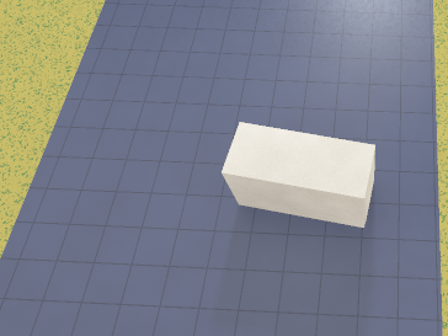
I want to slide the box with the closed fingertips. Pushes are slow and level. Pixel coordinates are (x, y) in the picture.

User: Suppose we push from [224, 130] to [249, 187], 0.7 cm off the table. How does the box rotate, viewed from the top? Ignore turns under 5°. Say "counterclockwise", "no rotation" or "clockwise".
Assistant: counterclockwise

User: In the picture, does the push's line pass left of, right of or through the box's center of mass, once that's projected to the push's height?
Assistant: Left of it

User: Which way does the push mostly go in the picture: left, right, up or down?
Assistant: down
